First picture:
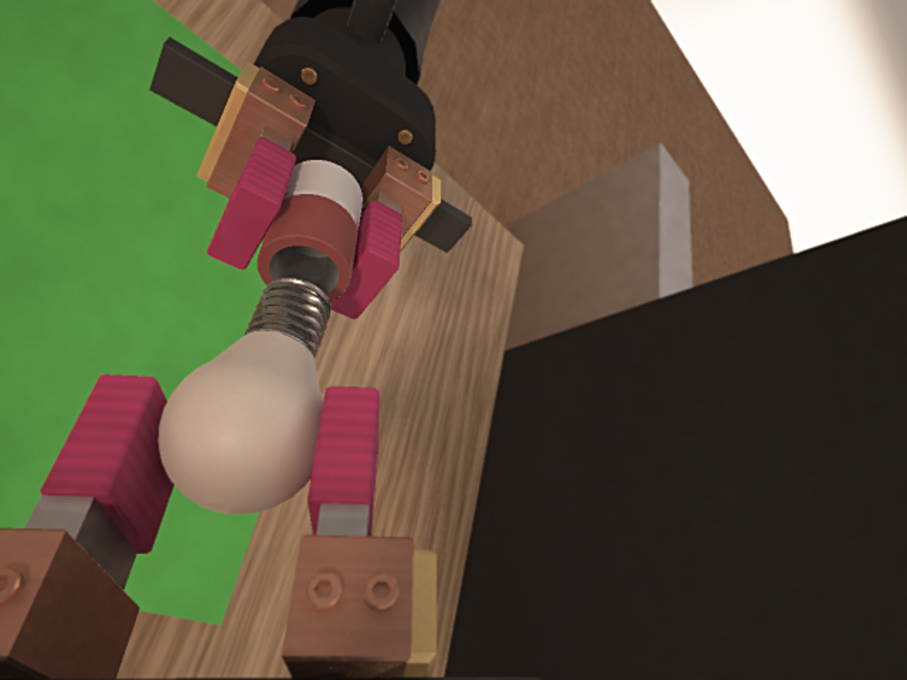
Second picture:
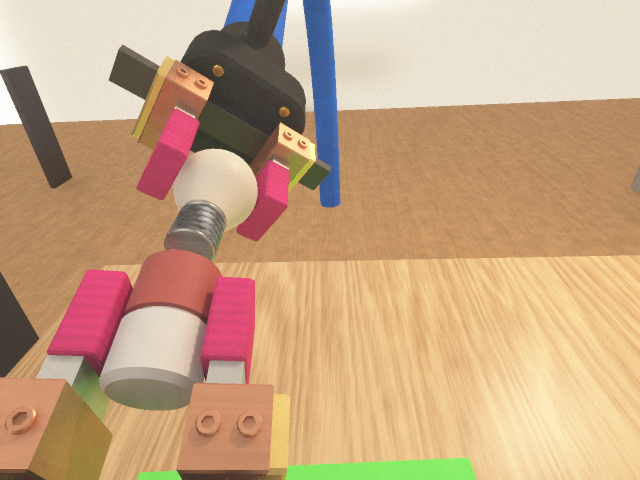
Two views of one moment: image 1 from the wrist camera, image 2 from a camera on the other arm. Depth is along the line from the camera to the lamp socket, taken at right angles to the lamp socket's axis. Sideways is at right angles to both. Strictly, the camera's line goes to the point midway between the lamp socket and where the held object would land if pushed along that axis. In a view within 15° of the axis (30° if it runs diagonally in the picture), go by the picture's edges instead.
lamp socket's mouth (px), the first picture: [304, 272]
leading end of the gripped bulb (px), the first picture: [298, 299]
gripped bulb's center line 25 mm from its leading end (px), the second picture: [208, 206]
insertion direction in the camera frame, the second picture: [0.02, 0.73, -0.68]
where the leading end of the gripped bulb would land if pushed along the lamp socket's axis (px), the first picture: [305, 272]
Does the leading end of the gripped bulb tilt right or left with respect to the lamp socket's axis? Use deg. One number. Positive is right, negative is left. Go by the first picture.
6
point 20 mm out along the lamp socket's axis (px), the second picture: [195, 228]
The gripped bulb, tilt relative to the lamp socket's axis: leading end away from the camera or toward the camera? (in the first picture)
toward
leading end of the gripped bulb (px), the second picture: [189, 249]
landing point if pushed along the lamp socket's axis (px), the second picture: [182, 274]
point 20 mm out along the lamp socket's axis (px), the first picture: [290, 329]
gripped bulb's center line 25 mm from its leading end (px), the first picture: [266, 384]
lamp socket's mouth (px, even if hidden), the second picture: [183, 274]
